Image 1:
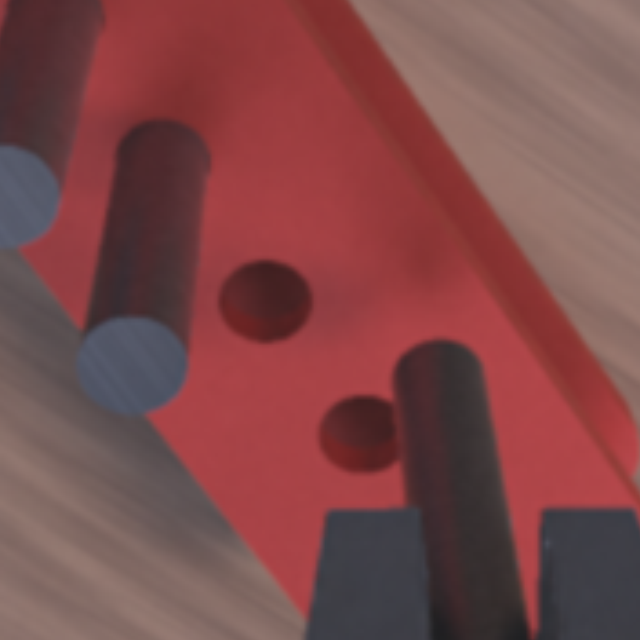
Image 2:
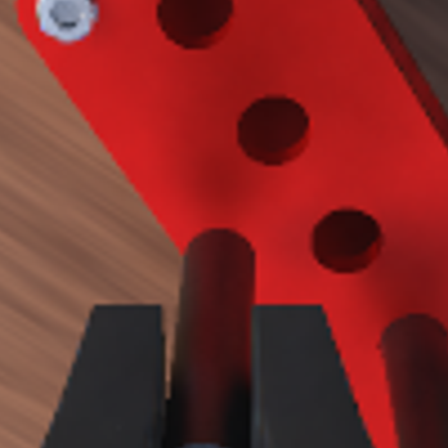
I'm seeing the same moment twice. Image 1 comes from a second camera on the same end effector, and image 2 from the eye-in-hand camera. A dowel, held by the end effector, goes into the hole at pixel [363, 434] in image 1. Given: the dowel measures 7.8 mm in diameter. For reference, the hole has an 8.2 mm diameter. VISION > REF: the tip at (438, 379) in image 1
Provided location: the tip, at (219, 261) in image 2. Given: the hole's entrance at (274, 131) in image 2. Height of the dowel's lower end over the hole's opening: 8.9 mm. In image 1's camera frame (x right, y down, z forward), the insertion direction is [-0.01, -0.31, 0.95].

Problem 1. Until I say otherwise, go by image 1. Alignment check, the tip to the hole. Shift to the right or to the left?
Left
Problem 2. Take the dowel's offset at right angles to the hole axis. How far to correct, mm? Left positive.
6.6 mm
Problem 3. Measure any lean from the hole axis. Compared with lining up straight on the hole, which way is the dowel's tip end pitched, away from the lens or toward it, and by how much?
Toward the lens, 3°
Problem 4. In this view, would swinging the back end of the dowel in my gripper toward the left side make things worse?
No
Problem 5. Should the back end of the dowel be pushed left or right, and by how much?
Left, 2°
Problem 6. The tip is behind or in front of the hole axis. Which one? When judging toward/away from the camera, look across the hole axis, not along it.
In front
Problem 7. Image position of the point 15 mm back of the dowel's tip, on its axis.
(455, 500)
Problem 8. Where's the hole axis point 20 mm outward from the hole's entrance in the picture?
(368, 586)
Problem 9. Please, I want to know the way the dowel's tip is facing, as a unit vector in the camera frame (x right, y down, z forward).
[-0.05, -0.35, 0.94]
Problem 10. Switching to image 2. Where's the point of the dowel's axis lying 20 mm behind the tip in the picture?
(213, 344)
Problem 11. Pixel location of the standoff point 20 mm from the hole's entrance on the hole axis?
(280, 208)
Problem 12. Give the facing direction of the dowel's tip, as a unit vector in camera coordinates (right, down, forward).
[0.05, -0.50, 0.87]
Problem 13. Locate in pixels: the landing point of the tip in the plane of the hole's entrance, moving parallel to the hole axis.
(219, 226)
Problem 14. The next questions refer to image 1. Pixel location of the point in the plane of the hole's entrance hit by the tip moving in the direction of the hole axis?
(432, 320)
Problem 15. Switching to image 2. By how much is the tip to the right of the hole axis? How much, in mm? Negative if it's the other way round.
-6.5
